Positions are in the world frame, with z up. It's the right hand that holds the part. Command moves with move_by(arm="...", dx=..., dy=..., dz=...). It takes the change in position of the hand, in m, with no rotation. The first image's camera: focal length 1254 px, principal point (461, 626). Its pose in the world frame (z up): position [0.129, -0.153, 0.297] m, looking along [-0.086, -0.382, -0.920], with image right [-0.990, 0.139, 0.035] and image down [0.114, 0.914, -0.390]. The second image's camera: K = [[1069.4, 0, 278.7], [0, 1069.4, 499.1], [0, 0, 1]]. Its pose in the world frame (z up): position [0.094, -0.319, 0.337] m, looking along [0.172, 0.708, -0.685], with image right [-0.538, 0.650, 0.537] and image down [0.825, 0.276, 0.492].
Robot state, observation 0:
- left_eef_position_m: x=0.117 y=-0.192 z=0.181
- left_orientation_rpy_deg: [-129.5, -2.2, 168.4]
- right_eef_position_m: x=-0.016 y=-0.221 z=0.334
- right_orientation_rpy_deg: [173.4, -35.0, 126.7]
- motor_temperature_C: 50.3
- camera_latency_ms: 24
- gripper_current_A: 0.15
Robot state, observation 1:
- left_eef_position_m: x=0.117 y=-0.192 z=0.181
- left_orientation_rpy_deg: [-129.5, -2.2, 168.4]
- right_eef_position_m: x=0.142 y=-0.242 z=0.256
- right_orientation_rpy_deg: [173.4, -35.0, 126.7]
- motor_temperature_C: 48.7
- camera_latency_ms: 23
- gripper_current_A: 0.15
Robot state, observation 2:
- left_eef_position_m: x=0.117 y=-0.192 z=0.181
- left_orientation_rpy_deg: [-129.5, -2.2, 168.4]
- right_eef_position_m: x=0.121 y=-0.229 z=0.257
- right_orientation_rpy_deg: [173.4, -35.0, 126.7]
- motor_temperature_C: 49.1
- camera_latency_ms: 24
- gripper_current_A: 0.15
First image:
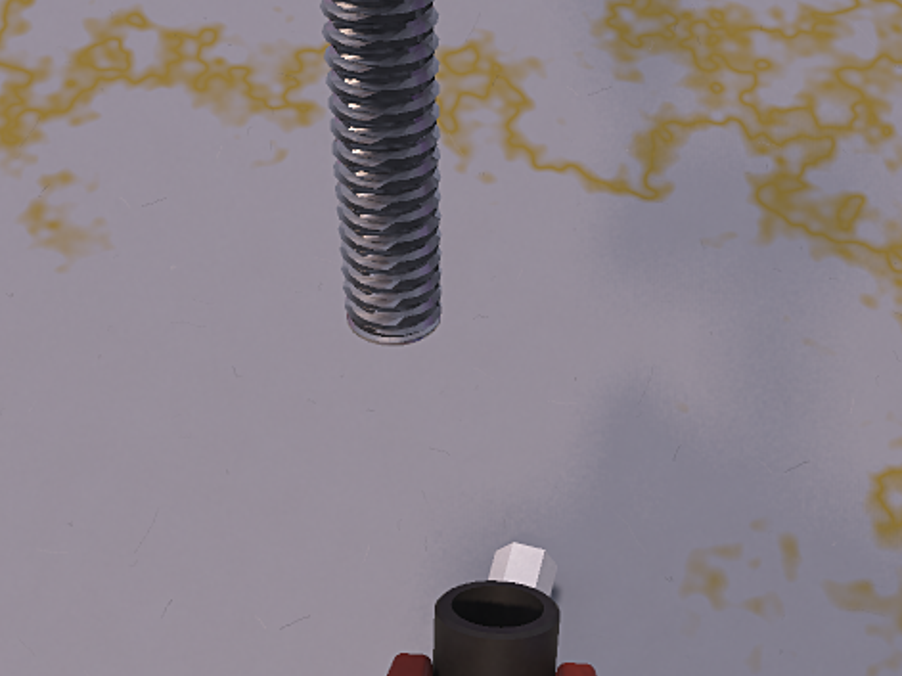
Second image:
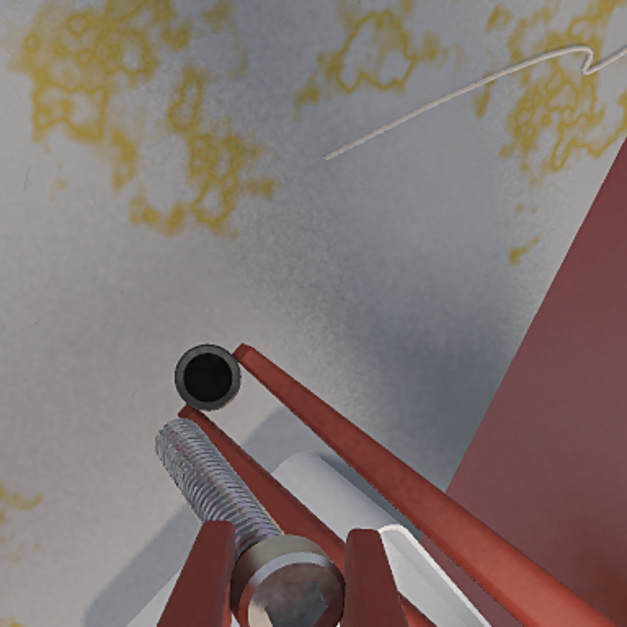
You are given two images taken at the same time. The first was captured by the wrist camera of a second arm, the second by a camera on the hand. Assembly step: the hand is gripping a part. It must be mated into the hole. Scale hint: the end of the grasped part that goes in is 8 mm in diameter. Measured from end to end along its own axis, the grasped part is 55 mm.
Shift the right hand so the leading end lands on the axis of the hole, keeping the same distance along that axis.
move_by(arm="right", dx=-0.010, dy=0.000, dz=-0.002)
